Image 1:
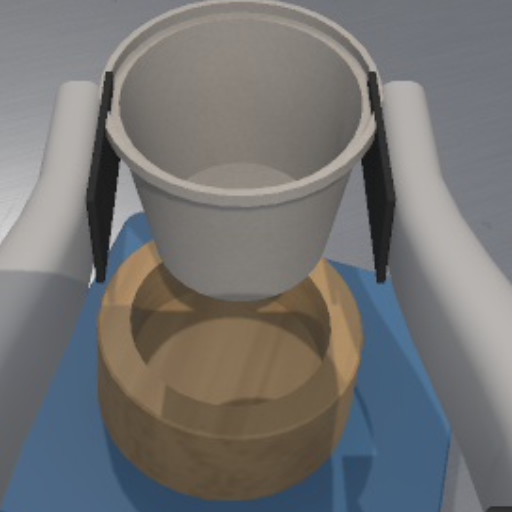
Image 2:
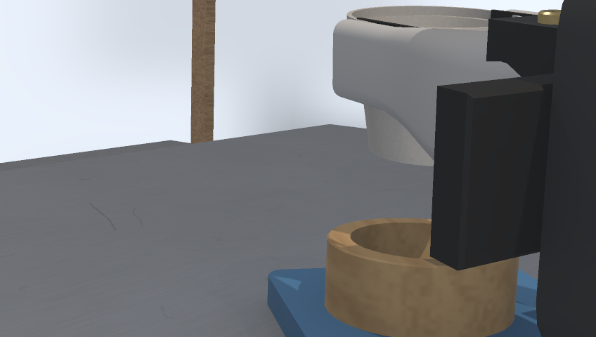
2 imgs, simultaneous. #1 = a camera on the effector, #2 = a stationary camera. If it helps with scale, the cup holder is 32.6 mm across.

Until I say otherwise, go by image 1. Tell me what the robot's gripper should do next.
Swing the held cup's rear end 4° to the right and 6° away from the viewer, pivoting on its lower end. Then push it straight in.
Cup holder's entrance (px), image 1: (231, 317)
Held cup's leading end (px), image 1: (240, 227)
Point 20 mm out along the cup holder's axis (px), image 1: (240, 229)
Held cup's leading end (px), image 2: (427, 149)
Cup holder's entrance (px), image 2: (422, 239)
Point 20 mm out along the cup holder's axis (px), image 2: (427, 152)
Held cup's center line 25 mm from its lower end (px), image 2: (434, 36)
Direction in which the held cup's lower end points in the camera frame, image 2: [-0.02, 0.96, 0.29]
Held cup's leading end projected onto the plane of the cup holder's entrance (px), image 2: (422, 239)
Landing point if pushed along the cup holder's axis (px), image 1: (231, 318)
